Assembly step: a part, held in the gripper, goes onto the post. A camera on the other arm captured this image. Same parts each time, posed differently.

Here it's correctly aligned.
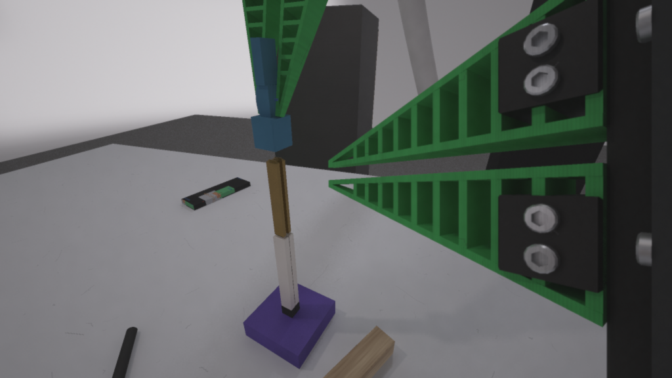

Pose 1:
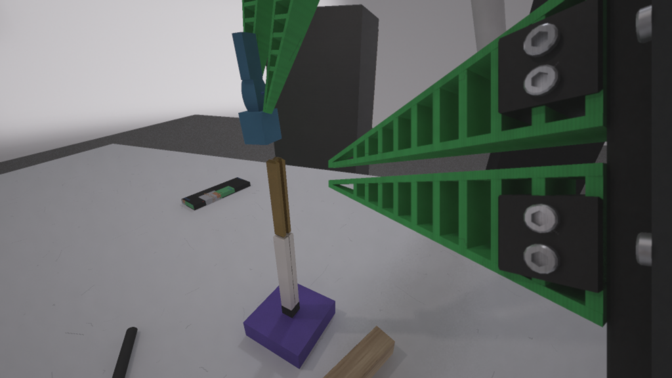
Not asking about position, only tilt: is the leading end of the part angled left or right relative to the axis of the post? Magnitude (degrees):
Right, 3°
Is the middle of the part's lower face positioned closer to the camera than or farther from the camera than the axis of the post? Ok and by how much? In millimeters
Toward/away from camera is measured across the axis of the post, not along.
Farther, 4.0 mm
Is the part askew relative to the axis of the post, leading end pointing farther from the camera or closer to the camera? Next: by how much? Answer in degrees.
Closer, 3°
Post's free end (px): [275, 158]
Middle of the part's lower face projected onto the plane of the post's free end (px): [265, 157]
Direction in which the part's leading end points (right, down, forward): [0.07, 0.91, 0.42]

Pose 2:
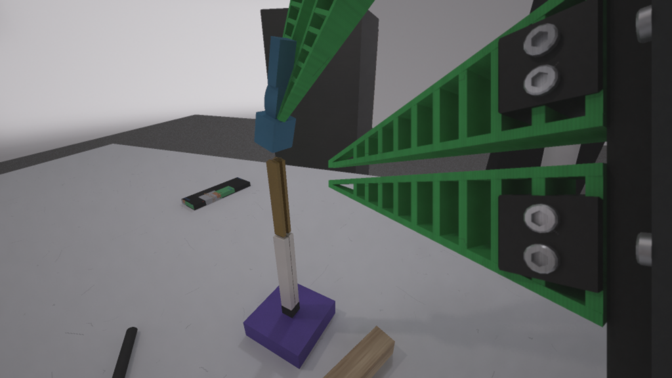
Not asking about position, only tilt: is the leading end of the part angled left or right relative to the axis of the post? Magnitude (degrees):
Left, 10°
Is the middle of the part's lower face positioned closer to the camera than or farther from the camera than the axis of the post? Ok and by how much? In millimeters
Closer, 0.1 mm
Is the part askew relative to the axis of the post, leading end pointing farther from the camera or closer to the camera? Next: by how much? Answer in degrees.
Farther, 10°
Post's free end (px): [275, 158]
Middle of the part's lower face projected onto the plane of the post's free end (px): [274, 158]
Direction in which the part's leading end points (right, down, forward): [-0.22, 0.81, 0.54]

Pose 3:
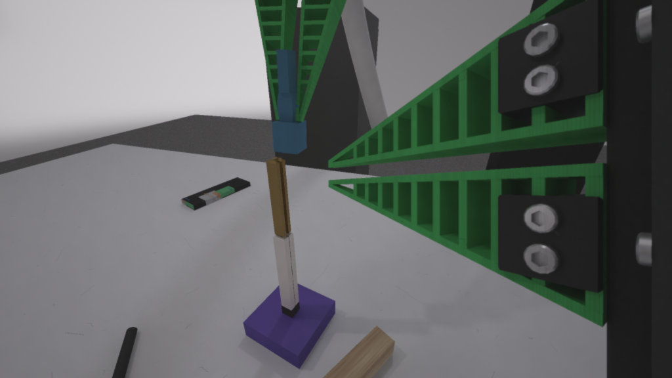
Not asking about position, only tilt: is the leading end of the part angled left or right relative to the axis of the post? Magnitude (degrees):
Left, 2°
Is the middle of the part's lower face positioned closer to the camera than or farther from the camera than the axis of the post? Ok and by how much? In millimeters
Farther, 7.5 mm
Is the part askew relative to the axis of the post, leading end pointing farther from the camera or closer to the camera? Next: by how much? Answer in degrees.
Closer, 3°
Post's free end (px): [275, 158]
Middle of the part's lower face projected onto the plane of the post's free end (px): [290, 154]
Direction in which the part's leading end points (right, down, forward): [-0.02, 0.92, 0.40]

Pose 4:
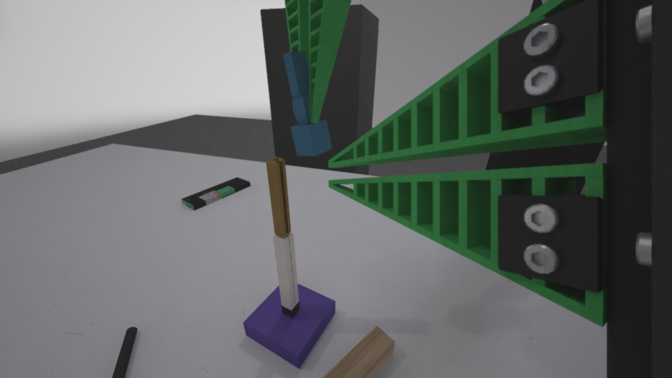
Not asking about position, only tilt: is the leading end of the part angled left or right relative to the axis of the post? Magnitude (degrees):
Right, 9°
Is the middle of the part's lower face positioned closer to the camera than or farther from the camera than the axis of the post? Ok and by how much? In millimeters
Farther, 0.9 mm
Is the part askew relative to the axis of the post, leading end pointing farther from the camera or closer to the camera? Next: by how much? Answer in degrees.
Closer, 7°
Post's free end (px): [275, 158]
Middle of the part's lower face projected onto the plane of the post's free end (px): [314, 156]
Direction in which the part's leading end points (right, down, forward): [0.17, 0.92, 0.35]

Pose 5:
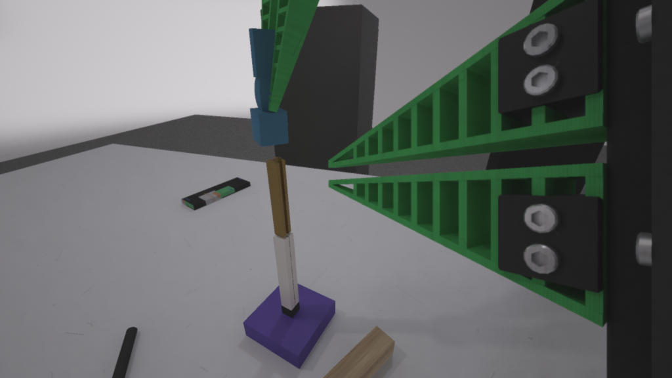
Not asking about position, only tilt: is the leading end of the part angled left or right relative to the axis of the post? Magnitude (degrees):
Left, 2°
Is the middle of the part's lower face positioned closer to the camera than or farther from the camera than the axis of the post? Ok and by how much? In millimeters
Closer, 1.5 mm
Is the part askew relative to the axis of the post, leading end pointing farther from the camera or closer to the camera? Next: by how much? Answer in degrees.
Farther, 2°
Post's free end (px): [275, 158]
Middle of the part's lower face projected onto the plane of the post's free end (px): [272, 159]
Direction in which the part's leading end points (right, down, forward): [-0.04, 0.88, 0.47]
